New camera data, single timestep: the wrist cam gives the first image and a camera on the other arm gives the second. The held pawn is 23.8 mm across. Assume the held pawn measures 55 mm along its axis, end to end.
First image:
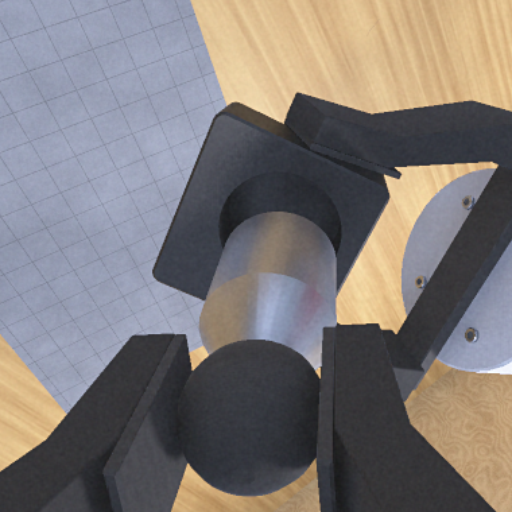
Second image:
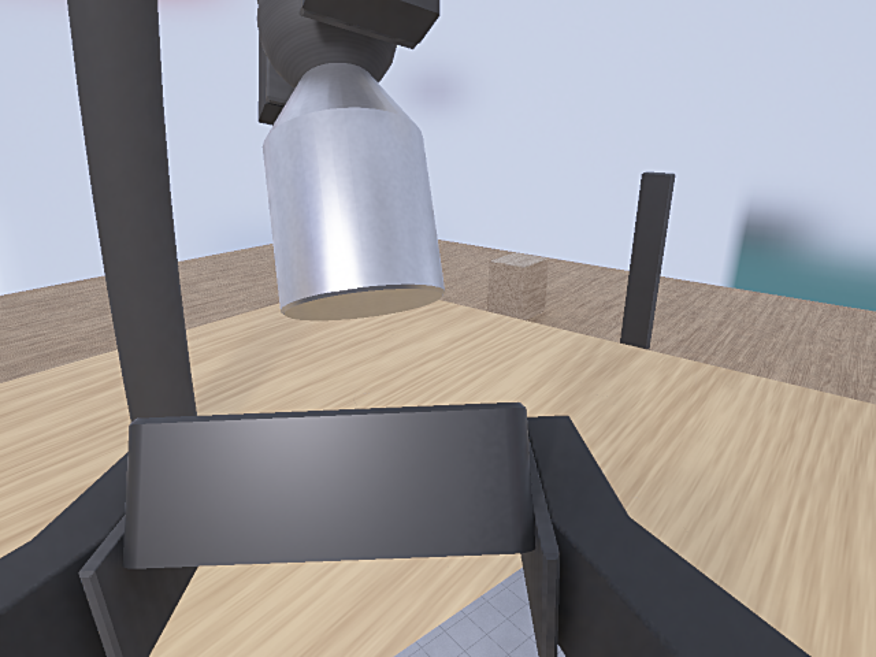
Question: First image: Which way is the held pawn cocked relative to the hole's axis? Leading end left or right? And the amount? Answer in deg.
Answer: 2° left

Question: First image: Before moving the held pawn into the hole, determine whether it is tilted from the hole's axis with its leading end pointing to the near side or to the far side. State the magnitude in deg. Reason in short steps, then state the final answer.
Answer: If it were straight, the held pawn would be seen about 24° from end-on
It's seen about 30° from end-on
Its rear end leans 30 - 24 = 6° to the far side, so its leading end points to the near side
=> 6° to the near side

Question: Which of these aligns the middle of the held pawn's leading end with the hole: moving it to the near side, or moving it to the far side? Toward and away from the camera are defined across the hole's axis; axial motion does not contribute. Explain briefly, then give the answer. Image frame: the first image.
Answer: The first image: leading end at [279, 261], hole at [280, 231]
The second image: leading end at [364, 306], hole at [371, 412]
Let g be the gap along the axis, d the offset away from the first image's camera, and s the offset to the right in the first image
s ≈ 1.6 mm
In the first image it looks 6.1 mm out along the axis: 0.36 g + 0.93 d - 0.02 s = 6.1
In the second image it looks 15.3 mm out along the axis: 1.0 g + 0.02 s = 15.3
Solving: g = 15.3 mm, d = 0.7 mm
=> Near side
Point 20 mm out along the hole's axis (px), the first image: [270, 266]
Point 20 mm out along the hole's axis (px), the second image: [368, 277]
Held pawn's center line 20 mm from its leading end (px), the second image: [348, 175]
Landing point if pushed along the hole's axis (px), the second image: [367, 411]
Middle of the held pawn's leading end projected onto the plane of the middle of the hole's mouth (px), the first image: [286, 235]
